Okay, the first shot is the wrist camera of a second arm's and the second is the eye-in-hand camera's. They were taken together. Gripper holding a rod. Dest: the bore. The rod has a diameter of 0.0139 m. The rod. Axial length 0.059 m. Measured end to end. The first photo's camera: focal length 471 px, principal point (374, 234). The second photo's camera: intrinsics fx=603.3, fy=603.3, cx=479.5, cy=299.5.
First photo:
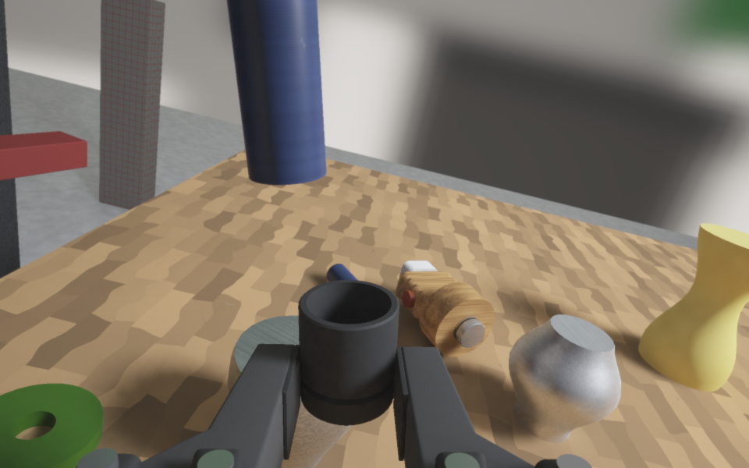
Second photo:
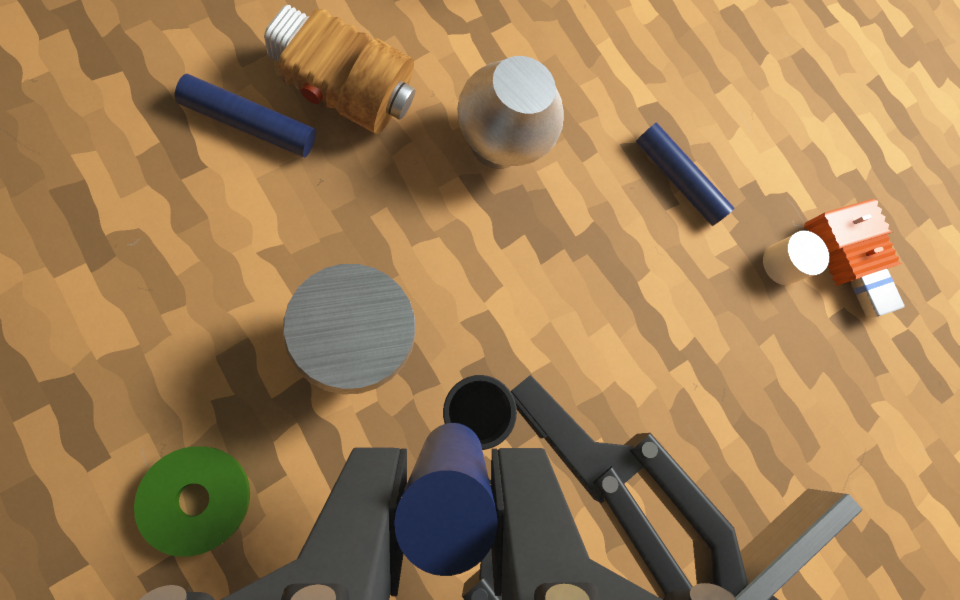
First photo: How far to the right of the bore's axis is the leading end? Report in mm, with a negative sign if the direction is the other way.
-11.5

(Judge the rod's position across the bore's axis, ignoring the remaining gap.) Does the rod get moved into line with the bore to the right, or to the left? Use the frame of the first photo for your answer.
right

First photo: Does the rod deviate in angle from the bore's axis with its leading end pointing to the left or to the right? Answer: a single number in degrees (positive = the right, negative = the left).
3

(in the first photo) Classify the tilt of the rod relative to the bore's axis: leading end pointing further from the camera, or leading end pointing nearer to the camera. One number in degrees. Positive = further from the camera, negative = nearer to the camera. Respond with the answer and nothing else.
2

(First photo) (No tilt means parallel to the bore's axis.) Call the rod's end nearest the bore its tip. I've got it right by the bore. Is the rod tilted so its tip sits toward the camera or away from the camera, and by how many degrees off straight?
Tip away from the camera, 2°

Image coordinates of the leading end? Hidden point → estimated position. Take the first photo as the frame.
(288, 173)

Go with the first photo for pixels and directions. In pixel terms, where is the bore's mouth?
(349, 301)

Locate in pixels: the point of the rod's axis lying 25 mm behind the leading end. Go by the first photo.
(274, 21)

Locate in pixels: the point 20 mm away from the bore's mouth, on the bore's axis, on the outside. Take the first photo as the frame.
(350, 208)

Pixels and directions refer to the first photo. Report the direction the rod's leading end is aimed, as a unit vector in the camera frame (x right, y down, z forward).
[0.01, 0.92, 0.39]

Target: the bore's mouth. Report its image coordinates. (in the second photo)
(480, 412)

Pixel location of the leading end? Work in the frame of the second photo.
(452, 453)

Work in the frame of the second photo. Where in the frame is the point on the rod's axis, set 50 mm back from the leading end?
(447, 506)

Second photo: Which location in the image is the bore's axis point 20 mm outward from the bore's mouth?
(483, 414)

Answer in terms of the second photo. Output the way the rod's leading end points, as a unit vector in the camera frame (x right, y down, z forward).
[-0.03, 0.09, 1.00]

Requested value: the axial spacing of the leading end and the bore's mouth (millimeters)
26.8 mm

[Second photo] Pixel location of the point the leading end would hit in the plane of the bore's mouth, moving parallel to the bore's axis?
(452, 444)

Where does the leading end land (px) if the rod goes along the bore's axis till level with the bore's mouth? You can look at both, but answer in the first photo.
(292, 304)

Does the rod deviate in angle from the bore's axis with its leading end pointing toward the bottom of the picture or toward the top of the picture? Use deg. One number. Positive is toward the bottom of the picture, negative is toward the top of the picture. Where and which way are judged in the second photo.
-4

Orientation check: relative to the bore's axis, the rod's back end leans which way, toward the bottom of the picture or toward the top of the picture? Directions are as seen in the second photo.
down

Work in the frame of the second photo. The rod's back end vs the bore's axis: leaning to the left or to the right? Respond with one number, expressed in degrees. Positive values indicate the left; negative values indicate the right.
1
